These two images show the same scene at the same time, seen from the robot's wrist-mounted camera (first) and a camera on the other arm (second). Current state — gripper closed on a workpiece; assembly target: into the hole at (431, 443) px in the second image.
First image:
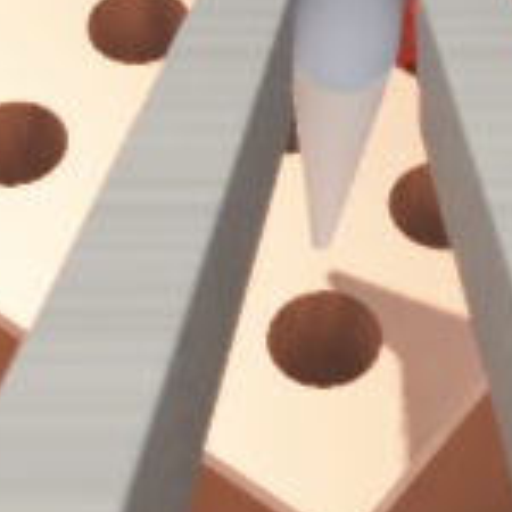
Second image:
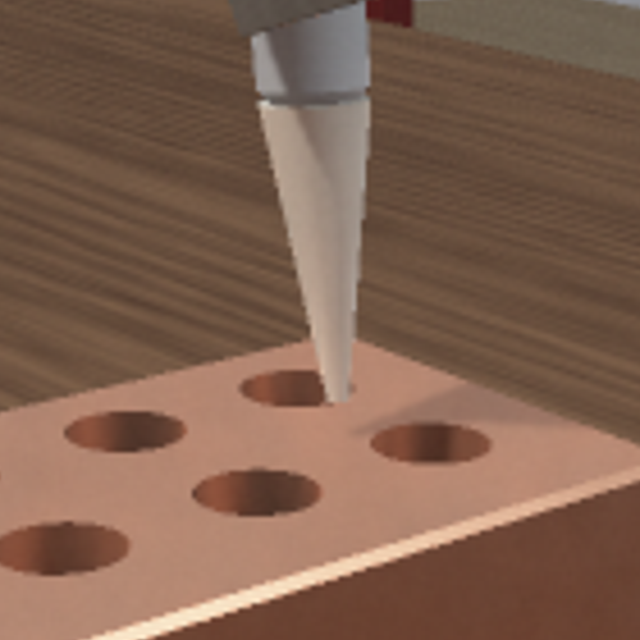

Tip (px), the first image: (320, 243)
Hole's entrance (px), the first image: (324, 338)
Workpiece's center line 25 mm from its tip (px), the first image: (344, 38)
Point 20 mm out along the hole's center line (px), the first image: (322, 197)
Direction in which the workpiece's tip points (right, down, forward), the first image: [-0.08, 0.74, 0.67]
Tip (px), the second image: (338, 400)
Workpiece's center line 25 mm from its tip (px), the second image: (312, 76)
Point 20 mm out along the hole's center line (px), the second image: (433, 195)
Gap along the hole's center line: 3 mm
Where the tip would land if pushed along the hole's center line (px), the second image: (338, 436)
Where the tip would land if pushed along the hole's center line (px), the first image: (321, 264)
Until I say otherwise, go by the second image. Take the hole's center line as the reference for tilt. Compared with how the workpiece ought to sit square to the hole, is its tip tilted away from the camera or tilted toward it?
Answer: Toward it
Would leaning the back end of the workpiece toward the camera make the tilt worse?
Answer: No
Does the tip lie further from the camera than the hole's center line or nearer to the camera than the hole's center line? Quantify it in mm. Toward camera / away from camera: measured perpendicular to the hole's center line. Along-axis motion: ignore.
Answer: Further, 1 mm
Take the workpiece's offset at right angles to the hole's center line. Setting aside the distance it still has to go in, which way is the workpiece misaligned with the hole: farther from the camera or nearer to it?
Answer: Farther
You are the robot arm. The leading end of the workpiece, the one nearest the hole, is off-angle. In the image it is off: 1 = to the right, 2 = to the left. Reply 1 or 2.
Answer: 1
